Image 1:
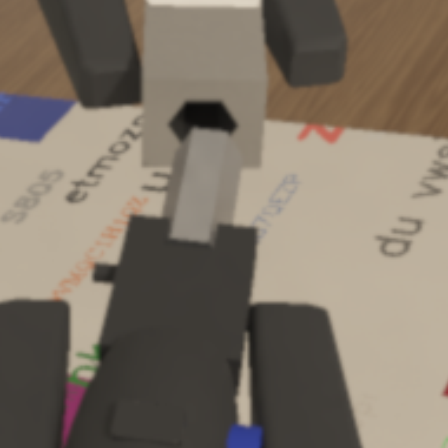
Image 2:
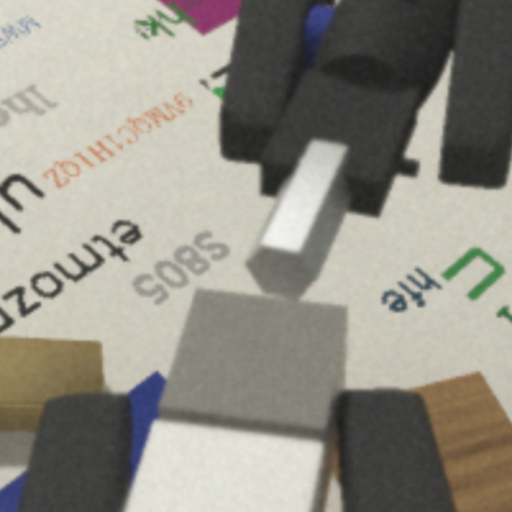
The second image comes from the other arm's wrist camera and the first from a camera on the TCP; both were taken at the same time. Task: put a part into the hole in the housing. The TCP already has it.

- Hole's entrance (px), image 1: (203, 125)
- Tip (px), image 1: (209, 152)
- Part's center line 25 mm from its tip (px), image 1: (168, 373)
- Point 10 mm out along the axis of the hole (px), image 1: (204, 198)
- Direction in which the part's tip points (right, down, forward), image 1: [0.12, -0.59, 0.80]
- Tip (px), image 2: (279, 272)
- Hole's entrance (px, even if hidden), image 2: (271, 348)
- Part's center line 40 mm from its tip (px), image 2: (402, 10)
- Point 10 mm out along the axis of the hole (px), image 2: (292, 260)
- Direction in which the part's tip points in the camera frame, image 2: [-0.32, 0.57, -0.76]
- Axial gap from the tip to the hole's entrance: 6.2 mm
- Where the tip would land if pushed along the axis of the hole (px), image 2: (266, 328)
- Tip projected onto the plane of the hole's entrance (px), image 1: (208, 108)

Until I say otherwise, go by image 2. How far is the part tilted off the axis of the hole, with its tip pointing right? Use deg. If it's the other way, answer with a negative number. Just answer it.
-8

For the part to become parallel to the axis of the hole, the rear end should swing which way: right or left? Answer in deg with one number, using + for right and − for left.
-8

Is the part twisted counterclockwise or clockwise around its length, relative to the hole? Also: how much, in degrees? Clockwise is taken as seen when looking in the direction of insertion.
0 degrees

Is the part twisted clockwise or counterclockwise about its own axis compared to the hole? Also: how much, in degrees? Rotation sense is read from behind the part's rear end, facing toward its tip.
0 degrees

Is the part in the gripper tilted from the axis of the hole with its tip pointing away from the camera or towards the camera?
Away

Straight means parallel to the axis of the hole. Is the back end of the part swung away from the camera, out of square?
No

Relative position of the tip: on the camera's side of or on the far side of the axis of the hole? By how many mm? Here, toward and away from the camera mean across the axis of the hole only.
Camera's side, 1.8 mm

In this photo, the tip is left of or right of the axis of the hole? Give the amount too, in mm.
Left, 0.7 mm

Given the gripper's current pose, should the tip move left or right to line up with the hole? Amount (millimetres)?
Right, 0.7 mm

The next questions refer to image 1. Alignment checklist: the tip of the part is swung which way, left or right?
right

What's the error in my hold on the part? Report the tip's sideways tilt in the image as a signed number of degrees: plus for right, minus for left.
8°
